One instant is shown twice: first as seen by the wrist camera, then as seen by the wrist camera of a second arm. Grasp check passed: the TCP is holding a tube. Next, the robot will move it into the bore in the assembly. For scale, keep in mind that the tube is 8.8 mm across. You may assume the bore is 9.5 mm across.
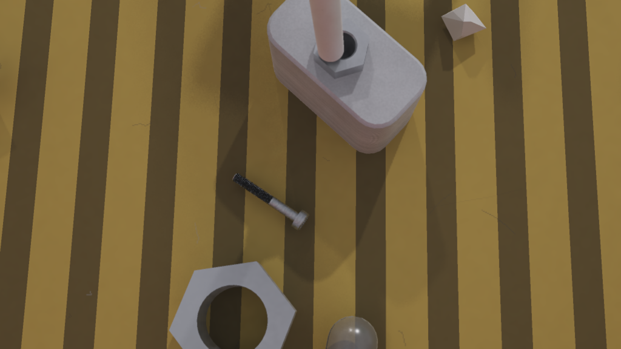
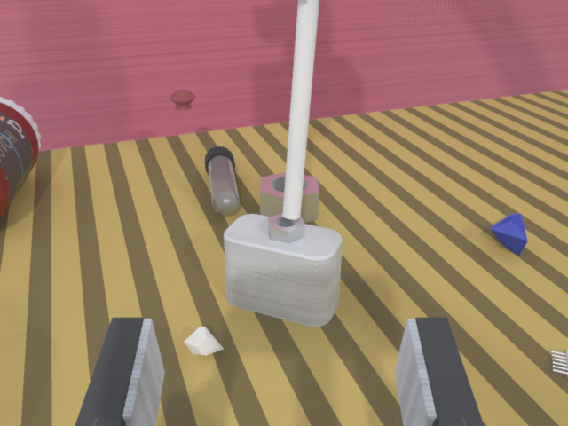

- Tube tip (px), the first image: (330, 49)
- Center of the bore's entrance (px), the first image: (341, 45)
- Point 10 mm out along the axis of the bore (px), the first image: (342, 33)
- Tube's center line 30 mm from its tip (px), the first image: (326, 11)
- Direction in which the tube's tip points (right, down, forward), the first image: [0.07, 0.19, 0.98]
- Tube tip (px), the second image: (291, 215)
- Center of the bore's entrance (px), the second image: (286, 221)
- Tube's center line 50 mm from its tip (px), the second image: (299, 118)
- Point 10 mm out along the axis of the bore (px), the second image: (286, 203)
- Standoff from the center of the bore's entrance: 1.8 mm
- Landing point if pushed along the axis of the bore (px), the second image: (291, 218)
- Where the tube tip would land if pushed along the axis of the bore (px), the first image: (330, 51)
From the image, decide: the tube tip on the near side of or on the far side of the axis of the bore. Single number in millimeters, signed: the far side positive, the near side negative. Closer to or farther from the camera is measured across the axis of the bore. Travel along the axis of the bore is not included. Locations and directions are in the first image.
-2.5
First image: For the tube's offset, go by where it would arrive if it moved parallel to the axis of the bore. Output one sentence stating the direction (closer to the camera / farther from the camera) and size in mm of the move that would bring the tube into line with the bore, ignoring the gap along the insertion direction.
Move it 2.5 mm farther from the camera.
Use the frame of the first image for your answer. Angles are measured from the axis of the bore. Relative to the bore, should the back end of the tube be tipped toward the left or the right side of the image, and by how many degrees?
Toward the right side, 4 degrees
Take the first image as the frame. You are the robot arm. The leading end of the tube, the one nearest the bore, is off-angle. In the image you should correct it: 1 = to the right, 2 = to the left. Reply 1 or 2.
2
